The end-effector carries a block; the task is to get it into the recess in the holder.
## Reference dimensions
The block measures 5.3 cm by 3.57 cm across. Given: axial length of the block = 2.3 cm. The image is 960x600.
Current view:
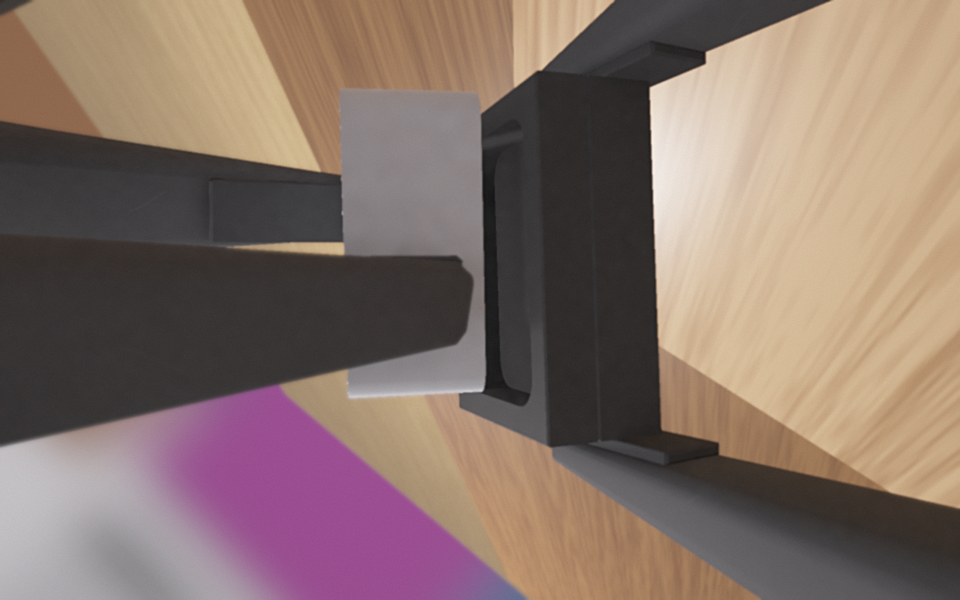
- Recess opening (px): (490, 266)
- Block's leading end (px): (467, 245)
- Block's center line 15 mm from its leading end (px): (390, 246)
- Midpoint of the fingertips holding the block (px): (410, 248)
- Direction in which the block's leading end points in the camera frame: [0.98, -0.03, 0.17]
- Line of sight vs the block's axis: 81 degrees
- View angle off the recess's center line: 69 degrees
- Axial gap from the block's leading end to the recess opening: 7.0 mm
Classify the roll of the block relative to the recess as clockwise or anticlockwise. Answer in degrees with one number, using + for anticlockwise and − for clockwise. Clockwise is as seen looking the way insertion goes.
-3
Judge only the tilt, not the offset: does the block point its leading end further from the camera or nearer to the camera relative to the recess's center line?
Nearer
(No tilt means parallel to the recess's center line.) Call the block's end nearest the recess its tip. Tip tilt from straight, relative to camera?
11° toward the camera.
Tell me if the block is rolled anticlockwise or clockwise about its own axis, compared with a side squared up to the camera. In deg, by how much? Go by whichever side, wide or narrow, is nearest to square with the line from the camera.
2 degrees anticlockwise
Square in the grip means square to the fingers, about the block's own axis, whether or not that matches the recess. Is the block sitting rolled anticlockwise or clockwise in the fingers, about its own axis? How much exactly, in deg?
22 degrees anticlockwise
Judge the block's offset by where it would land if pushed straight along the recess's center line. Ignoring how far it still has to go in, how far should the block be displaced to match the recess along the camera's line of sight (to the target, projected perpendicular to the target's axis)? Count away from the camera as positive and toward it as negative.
+5.1 mm
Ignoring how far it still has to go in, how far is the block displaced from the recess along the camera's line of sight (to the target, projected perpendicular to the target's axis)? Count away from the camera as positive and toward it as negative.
-5.1 mm
